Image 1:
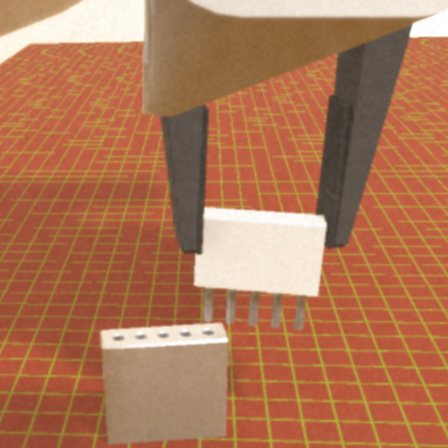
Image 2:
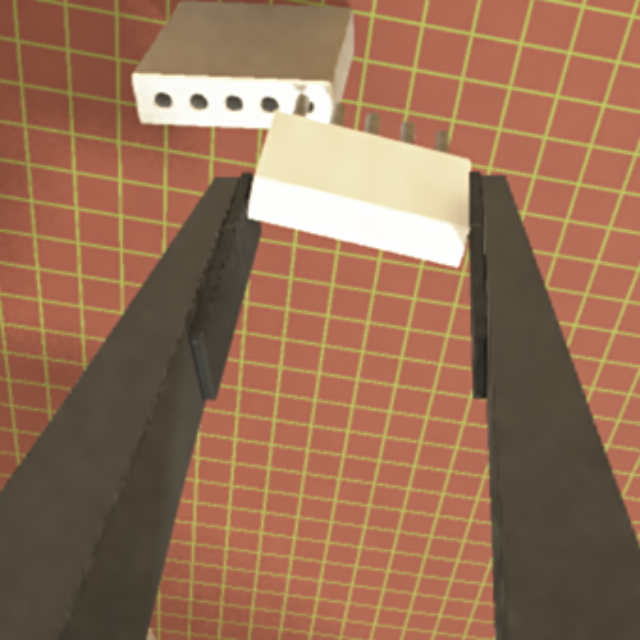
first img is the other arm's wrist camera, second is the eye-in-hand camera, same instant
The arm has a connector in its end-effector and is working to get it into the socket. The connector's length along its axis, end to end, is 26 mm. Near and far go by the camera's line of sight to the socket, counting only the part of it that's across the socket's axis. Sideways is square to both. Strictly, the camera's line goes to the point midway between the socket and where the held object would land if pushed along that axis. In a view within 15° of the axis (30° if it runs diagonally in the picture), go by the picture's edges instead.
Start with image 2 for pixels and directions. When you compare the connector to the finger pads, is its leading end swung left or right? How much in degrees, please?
0°

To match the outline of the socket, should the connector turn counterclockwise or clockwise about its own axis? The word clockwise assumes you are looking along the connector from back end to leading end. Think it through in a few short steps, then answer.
Across its leading end, its midline runs from (296, 98) to (448, 137)
Matched to the socket, that would run from (295, 116) to (451, 120)
So it's rolled about 15° clockwise
Answer: counterclockwise

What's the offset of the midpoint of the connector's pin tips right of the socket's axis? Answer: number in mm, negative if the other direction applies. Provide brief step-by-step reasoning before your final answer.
Leading end at (373, 118), socket at (233, 104)
Gap along the axis ≈ 1.6 mm
Pushed straight in, it lands at (374, 112)
Its miss has a component of 137.0 px right
Scale that way ≈ 7.12 px/mm
Offset = 137.0 / 7.12 = 19.2 mm
Answer: 19.2

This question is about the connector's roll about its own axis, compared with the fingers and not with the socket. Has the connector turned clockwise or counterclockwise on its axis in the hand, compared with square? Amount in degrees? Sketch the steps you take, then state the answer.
Across its leading end, its midline runs from (296, 98) to (448, 137)
Square in the fingers, that would run from (295, 118) to (452, 117)
So it's rolled about 17° clockwise
Answer: clockwise, 17°

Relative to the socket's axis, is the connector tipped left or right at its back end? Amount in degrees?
right, 2°

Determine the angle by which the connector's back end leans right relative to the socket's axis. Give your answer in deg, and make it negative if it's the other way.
2
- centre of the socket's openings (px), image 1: (163, 334)
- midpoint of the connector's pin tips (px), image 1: (252, 323)
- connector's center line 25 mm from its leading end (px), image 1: (260, 220)
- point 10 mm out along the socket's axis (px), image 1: (162, 295)
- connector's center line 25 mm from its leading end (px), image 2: (360, 219)
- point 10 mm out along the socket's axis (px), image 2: (217, 139)
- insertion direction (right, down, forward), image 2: [0.03, -0.59, 0.80]
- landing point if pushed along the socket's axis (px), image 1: (252, 330)
